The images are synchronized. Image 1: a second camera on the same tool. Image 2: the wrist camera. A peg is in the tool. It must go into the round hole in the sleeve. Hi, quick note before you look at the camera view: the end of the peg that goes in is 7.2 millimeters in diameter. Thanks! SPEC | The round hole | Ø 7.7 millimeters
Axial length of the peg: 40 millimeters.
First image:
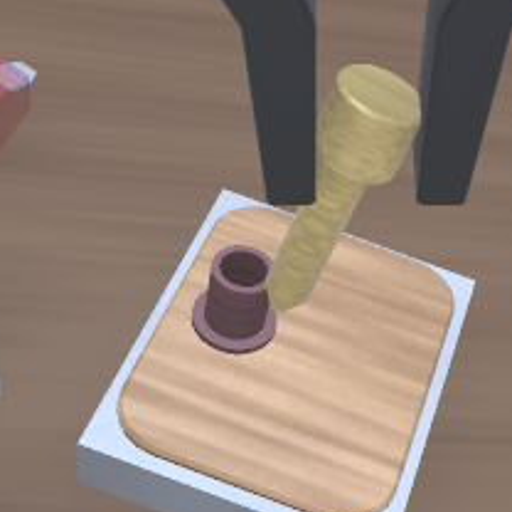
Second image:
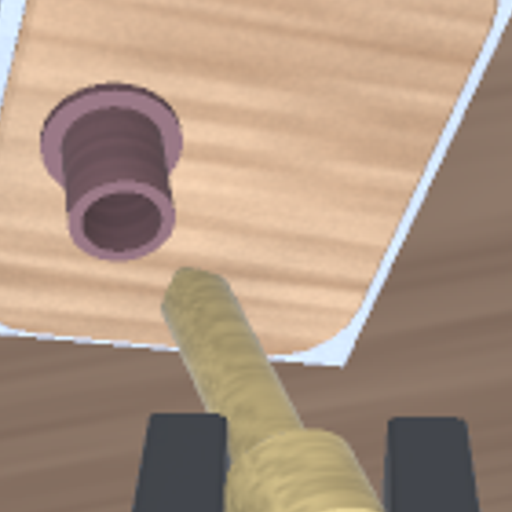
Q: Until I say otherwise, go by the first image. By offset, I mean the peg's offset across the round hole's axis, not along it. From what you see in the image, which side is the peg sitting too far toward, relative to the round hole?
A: The right
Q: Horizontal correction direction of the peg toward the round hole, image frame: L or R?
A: L
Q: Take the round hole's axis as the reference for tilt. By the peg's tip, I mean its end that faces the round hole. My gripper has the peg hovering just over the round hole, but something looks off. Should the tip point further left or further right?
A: Further right.
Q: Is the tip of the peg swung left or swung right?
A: It's swung left.
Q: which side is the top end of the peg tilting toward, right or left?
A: right
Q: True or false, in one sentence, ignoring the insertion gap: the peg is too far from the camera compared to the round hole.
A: False, it is not too far from the camera.
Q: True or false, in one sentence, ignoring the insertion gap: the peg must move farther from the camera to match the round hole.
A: True, it must move farther from the camera.
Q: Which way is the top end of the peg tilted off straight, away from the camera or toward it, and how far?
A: Away from the camera, 6 degrees
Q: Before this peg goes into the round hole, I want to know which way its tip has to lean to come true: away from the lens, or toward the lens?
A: Away from the lens
